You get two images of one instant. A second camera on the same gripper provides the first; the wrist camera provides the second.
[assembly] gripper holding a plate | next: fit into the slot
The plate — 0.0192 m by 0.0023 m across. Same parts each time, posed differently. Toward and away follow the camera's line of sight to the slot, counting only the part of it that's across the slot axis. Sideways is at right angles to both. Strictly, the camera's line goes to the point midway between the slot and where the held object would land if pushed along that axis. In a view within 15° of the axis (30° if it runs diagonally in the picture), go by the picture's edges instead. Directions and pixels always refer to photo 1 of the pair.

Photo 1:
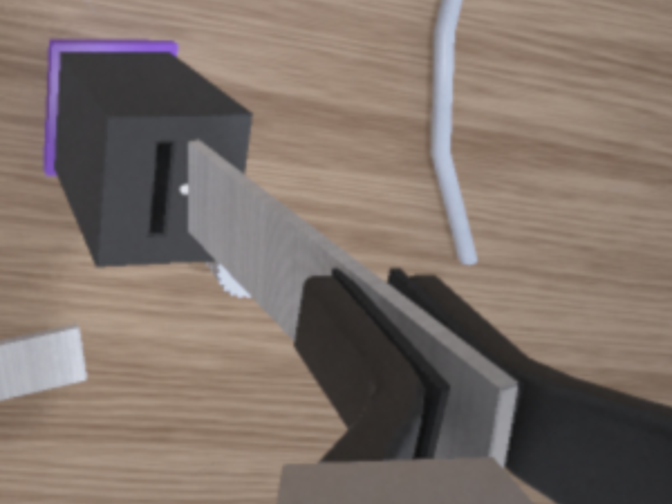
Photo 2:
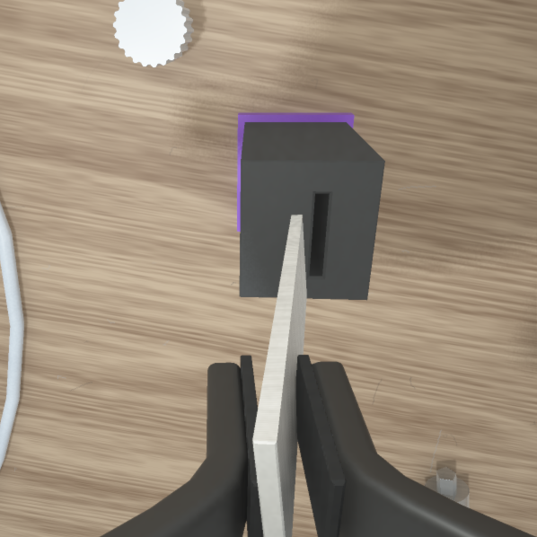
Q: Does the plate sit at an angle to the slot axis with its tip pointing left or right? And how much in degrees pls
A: Left, 5°
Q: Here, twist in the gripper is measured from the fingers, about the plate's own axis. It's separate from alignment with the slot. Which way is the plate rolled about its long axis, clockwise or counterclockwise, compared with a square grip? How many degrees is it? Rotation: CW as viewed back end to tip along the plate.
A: Counterclockwise, 6°
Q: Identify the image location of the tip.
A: (192, 186)
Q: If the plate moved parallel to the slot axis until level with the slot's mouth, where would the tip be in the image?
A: (184, 176)
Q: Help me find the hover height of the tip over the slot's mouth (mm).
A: 4 mm

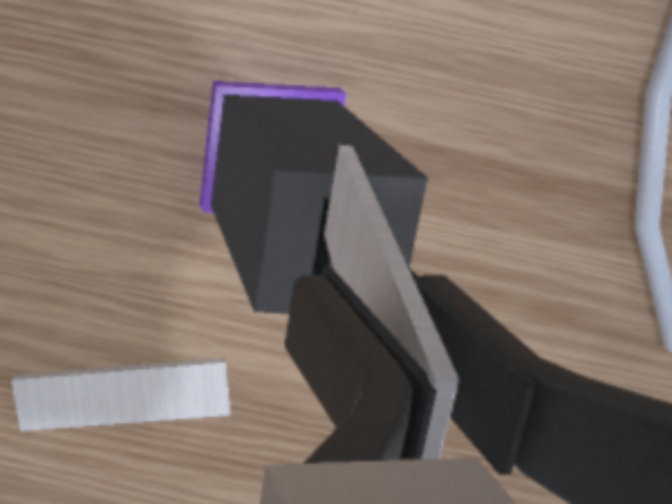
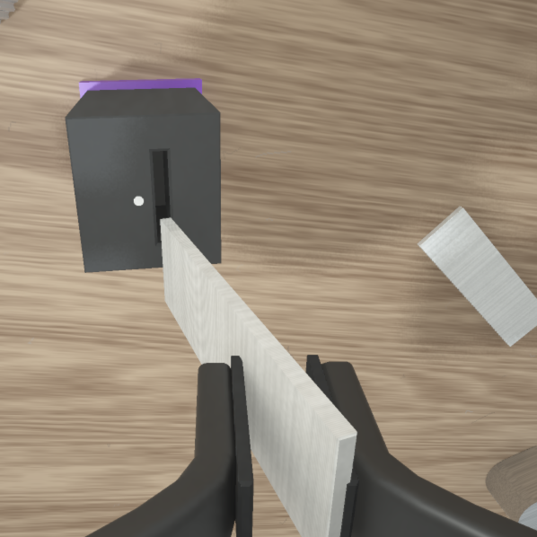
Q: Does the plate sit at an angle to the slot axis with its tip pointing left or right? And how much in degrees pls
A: Right, 9°
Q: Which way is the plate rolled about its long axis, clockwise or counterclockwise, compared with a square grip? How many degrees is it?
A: 0°
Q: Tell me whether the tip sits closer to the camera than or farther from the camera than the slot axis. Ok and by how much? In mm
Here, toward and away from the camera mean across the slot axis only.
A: Closer, 10 mm
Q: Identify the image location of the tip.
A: (338, 191)
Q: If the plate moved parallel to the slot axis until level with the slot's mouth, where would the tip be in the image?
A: (333, 185)
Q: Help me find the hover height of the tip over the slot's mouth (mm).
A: 2 mm

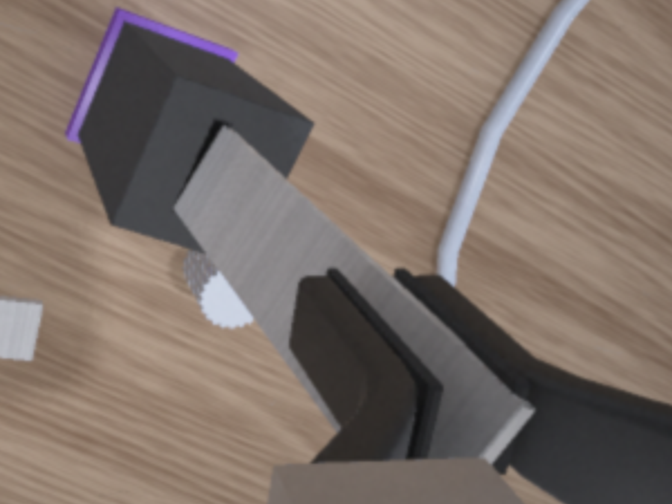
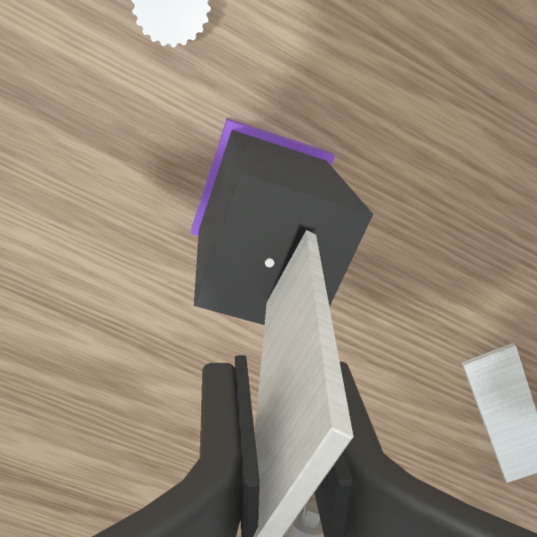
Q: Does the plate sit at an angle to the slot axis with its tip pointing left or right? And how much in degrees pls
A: Left, 8°
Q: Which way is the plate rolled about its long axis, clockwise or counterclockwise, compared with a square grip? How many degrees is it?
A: Clockwise, 25°
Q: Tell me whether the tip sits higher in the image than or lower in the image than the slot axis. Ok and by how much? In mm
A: 0 mm
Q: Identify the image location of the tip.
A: (202, 169)
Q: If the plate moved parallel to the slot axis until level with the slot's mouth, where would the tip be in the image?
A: (201, 168)
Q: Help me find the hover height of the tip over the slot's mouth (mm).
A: 0 mm

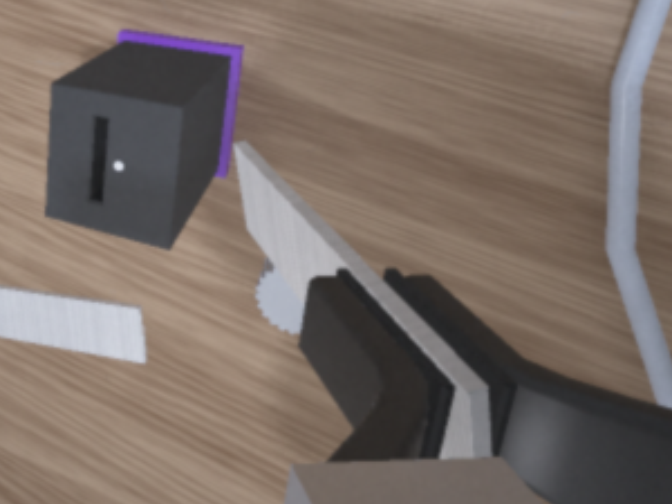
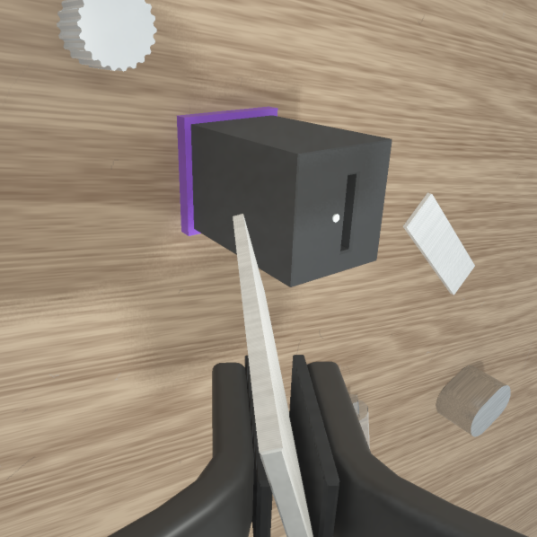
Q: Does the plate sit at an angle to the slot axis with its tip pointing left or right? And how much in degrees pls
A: Left, 31°
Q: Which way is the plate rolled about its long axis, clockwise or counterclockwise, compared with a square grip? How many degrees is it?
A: Counterclockwise, 15°
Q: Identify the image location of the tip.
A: (245, 185)
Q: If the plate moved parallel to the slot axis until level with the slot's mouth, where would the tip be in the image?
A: (247, 181)
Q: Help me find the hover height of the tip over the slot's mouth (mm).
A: 2 mm
